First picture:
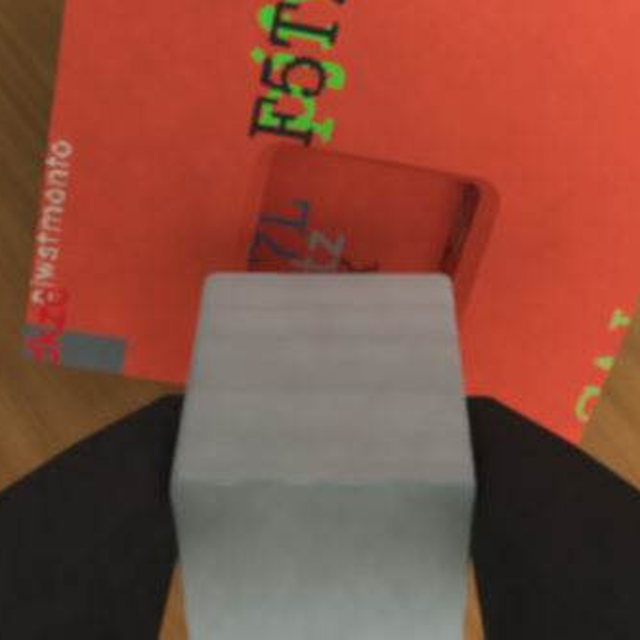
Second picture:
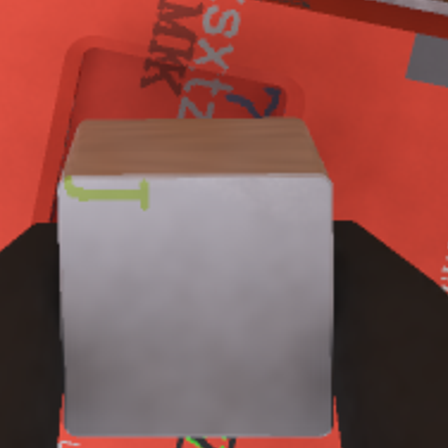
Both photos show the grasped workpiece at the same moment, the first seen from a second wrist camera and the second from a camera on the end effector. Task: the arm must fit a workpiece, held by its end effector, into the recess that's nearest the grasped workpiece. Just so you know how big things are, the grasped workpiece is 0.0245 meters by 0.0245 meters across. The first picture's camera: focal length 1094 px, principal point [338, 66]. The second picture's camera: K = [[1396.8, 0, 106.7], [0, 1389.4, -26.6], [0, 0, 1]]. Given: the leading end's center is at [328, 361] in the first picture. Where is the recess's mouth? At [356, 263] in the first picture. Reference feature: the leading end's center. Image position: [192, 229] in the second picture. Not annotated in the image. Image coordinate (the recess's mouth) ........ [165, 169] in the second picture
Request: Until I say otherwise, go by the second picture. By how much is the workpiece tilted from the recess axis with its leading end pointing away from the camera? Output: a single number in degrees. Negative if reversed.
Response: 5

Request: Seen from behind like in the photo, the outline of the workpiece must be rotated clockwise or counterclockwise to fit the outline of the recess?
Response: clockwise
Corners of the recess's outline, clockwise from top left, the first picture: [273, 154], [486, 194], [431, 361], [234, 327]
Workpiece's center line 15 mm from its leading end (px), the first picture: [326, 481]
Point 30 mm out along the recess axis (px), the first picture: [364, 449]
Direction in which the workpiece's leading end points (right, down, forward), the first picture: [0.01, -0.51, 0.86]
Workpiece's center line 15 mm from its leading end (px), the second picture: [194, 273]
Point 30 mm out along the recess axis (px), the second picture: [157, 267]
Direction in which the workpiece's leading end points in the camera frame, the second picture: [0.05, -0.10, 0.99]
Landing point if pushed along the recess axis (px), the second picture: [193, 173]
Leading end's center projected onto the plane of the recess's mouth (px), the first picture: [328, 259]

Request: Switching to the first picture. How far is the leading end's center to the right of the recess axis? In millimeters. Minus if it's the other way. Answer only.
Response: -3

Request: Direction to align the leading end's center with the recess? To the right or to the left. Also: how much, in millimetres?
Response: 3 mm right

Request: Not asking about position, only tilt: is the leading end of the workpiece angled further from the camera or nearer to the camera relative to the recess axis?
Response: Nearer

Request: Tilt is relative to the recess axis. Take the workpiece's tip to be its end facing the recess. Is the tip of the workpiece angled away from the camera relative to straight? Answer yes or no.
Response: no
